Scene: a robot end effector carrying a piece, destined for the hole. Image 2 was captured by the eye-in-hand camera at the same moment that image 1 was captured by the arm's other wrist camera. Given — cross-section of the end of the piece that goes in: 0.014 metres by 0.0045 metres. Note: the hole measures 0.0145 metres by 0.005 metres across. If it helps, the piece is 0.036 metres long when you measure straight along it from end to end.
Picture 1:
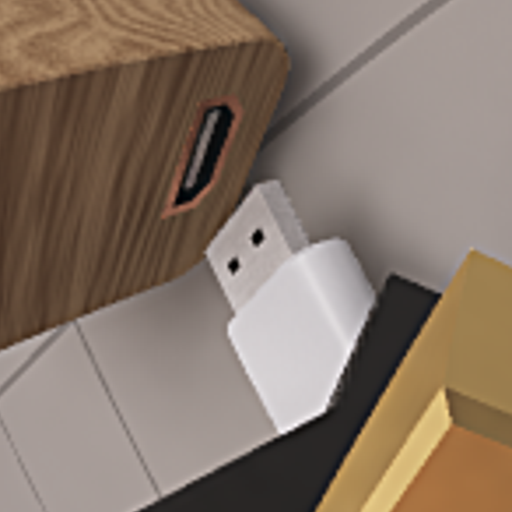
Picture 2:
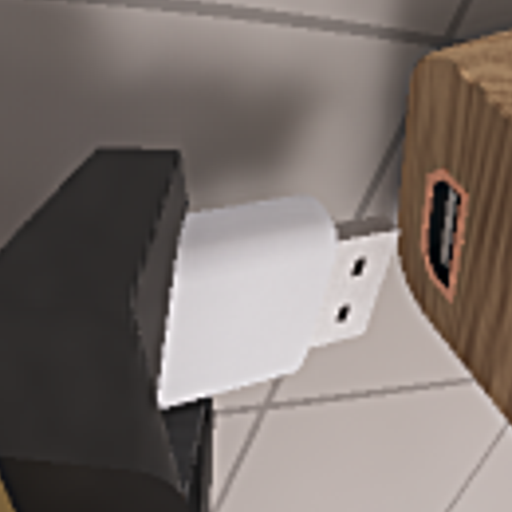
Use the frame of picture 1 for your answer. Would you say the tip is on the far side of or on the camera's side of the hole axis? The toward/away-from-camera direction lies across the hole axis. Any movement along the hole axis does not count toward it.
camera's side
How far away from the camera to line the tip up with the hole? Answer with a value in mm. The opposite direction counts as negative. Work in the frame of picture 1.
1.0
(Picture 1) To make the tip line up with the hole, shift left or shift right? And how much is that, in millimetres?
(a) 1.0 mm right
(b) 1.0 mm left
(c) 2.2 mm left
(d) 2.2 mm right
a
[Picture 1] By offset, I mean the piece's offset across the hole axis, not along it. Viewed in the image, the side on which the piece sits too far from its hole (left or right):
Left
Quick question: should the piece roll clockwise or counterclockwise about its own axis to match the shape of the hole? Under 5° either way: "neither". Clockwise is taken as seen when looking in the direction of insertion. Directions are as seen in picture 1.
neither
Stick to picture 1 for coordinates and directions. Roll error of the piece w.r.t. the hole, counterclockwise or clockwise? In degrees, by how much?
2° counterclockwise
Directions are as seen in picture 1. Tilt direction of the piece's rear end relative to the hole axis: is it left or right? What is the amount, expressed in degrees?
14° left
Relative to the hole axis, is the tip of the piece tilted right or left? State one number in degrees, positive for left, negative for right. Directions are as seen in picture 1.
-14
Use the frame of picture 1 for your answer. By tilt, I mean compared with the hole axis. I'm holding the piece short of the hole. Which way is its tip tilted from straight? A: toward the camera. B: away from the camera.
A
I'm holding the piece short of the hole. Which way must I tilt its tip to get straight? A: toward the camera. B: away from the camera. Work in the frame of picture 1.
B
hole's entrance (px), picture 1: x=204, y=155
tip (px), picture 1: x=245, y=213
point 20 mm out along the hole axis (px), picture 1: x=312, y=272
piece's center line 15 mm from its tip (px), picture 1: x=307, y=334
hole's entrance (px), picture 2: x=442, y=231
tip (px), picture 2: x=371, y=270
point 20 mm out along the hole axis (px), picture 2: x=278, y=294
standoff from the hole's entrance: 9.8 mm
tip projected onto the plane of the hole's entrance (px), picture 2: x=449, y=239
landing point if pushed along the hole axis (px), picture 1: x=195, y=157
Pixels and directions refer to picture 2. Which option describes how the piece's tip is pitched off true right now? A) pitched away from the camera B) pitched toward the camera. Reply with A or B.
A
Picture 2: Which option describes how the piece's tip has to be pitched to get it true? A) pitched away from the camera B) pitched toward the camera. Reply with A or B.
B
